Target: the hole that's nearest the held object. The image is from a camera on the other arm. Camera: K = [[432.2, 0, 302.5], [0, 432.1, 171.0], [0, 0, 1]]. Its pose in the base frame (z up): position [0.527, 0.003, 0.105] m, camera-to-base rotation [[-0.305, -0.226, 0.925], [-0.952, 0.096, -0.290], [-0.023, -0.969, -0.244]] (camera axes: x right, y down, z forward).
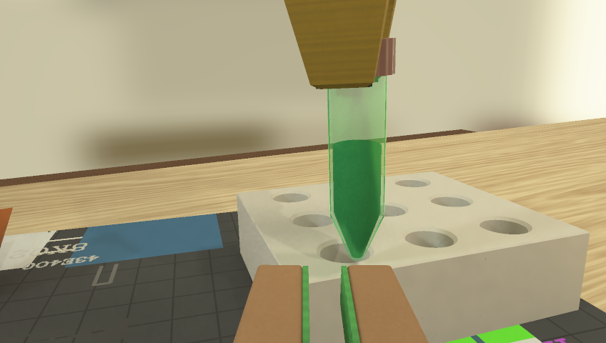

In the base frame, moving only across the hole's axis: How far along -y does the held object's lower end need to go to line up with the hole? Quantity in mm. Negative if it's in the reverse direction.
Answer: 0.6

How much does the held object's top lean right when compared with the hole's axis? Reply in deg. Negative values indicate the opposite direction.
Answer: 0

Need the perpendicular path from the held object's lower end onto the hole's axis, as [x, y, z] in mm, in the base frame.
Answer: [12.1, -0.6, 0.0]

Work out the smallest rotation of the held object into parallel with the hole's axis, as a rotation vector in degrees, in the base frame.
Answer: [2, 3, 0]

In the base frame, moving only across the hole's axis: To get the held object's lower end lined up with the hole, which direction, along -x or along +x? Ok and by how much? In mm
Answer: 12.1 mm +x

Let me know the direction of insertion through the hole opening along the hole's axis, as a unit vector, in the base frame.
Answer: [0.00, 0.00, -1.00]

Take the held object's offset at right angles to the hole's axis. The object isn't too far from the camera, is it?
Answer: No, it isn't.

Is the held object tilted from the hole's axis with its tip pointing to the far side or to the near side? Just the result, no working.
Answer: far side

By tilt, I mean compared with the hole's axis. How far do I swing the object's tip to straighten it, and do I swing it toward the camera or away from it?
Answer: 3°, toward the camera

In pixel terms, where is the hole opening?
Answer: [344, 250]

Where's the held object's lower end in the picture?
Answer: [356, 257]

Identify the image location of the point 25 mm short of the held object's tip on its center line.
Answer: [356, 190]

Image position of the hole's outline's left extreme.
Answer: [320, 249]

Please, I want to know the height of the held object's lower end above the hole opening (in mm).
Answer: 2.5

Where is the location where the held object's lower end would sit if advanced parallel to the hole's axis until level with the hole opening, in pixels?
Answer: [356, 263]
